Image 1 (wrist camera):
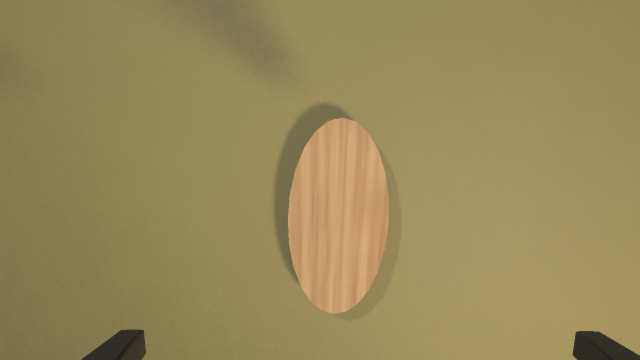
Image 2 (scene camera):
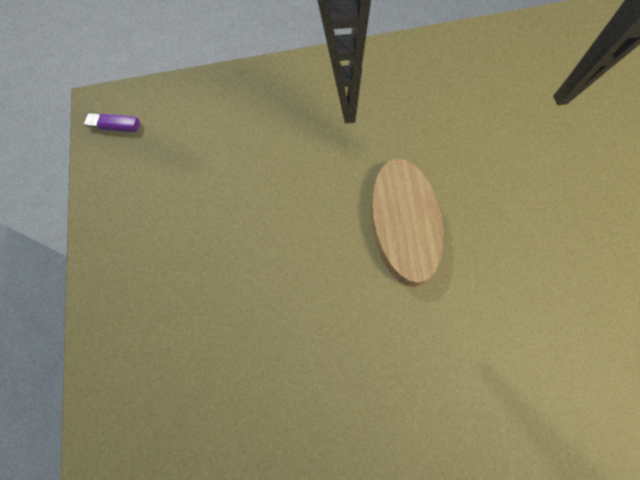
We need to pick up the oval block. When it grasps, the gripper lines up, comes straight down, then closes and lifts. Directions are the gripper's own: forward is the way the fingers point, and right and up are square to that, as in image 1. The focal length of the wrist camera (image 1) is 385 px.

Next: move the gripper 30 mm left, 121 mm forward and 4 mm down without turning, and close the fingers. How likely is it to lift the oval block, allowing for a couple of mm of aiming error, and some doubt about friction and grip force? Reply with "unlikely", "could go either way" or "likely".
unlikely

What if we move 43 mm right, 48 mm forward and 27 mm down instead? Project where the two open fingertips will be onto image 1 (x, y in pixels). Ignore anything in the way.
(323, 328) and (598, 329)

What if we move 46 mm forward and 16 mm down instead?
(206, 303) and (486, 304)
